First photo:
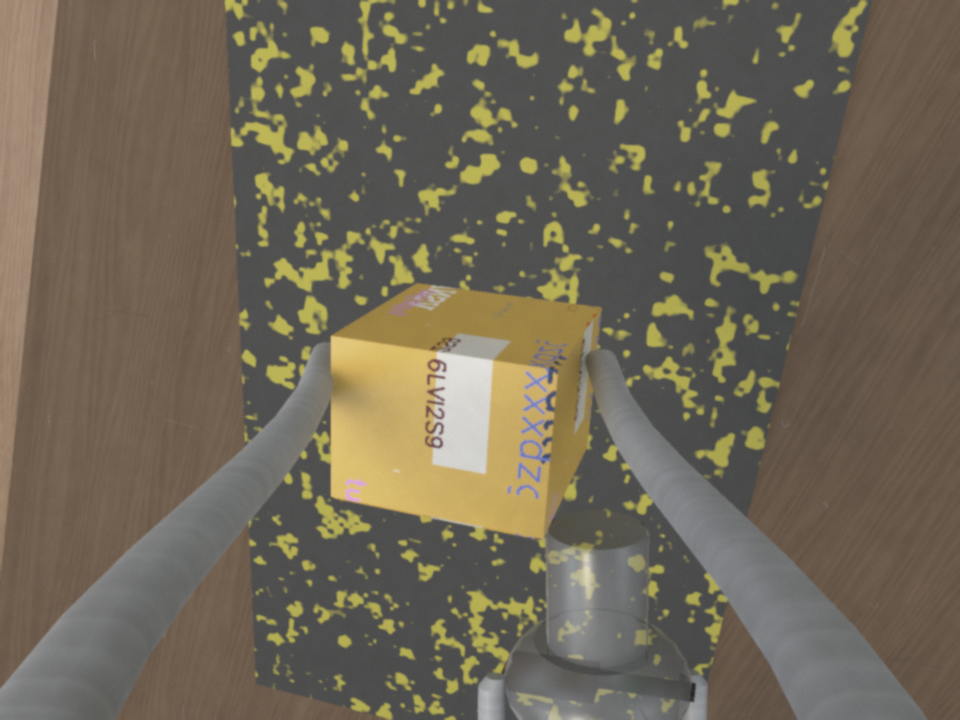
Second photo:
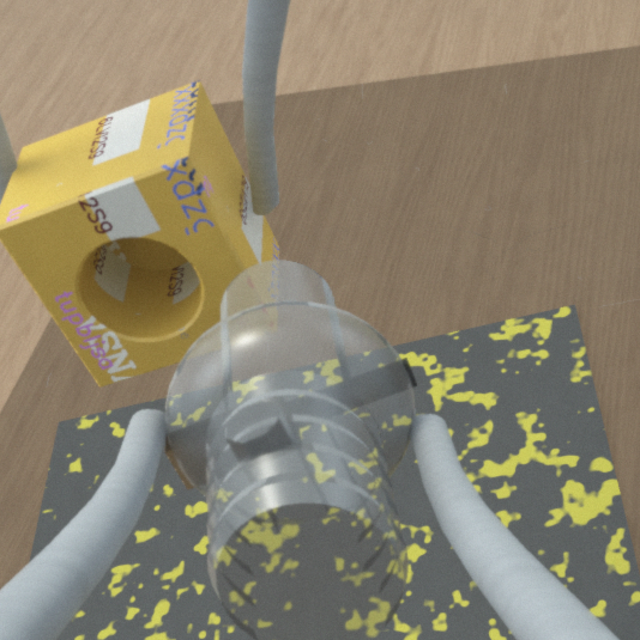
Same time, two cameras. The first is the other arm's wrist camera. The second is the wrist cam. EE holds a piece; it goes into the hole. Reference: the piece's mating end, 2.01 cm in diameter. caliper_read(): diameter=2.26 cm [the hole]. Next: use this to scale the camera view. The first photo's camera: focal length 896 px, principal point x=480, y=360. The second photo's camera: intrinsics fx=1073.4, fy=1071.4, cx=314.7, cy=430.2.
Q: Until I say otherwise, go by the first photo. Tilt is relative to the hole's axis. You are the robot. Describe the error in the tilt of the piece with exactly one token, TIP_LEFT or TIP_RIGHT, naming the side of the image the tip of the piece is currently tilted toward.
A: TIP_LEFT

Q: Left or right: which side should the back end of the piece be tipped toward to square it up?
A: Left

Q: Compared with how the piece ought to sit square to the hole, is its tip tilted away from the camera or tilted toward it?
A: Away from the camera

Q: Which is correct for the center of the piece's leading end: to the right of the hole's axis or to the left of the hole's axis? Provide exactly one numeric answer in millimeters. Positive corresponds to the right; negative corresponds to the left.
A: 25.9

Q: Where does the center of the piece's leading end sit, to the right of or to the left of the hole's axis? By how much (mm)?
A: Right, 25.9 mm
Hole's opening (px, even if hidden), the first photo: x=467, y=468
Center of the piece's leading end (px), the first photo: x=597, y=528
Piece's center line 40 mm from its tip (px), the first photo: x=596, y=710
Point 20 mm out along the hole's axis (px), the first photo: x=462, y=559
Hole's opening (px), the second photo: x=139, y=291
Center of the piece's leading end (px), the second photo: x=277, y=309
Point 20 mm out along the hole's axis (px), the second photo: x=127, y=359
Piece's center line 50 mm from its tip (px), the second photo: x=299, y=488
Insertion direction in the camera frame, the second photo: [-0.01, -0.68, 0.74]
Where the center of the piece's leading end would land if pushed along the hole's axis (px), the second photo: x=278, y=274
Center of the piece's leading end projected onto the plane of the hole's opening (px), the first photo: x=602, y=479

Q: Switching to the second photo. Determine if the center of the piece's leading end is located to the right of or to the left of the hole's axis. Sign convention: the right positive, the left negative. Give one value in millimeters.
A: 24.8
